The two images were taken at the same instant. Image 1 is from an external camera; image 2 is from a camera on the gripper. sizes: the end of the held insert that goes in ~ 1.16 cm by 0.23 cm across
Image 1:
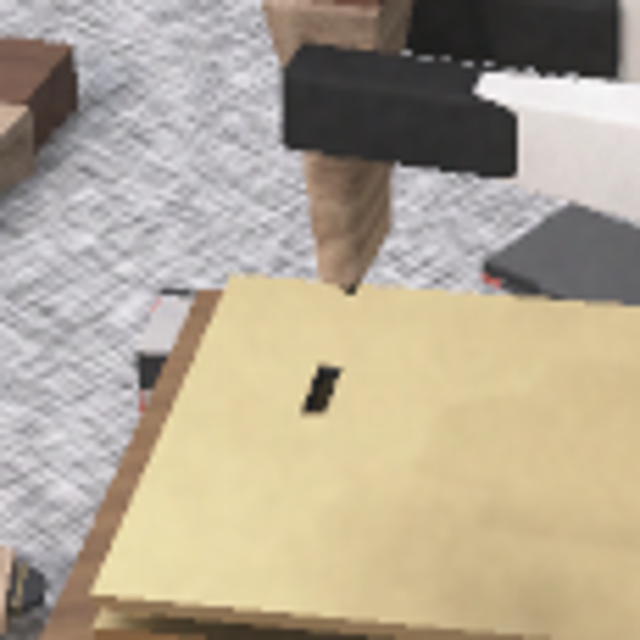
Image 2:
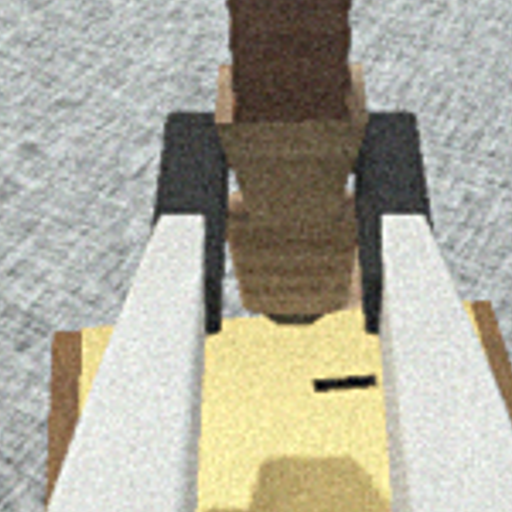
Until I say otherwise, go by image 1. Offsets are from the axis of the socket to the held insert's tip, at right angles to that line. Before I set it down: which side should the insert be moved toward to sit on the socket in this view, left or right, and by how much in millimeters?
Left, 5.6 millimeters
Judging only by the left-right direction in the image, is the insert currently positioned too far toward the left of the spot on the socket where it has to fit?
No
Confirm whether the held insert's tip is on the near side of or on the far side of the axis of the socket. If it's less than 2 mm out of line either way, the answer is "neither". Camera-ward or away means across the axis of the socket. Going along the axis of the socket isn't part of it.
Near side
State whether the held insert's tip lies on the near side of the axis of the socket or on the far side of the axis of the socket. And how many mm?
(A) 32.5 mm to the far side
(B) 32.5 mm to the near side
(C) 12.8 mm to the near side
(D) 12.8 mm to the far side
C
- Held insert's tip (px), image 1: [356, 284]
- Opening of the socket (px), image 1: [321, 389]
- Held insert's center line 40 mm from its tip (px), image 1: [346, 37]
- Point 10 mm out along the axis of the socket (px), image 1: [319, 333]
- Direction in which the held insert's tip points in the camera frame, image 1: [0.02, 0.89, 0.46]
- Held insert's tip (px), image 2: [294, 323]
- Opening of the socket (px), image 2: [345, 383]
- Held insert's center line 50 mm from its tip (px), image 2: [290, 92]
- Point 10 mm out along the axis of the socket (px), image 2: [346, 348]
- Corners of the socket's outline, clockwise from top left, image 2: [315, 381], [373, 376], [375, 385], [316, 390]
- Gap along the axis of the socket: 26.4 mm
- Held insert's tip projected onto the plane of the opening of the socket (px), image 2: [293, 419]
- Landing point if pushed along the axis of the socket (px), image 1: [361, 437]
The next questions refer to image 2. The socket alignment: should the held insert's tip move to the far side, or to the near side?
Far side
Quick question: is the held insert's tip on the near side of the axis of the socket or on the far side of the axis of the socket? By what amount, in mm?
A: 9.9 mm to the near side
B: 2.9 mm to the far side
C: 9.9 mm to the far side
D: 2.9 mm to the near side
A
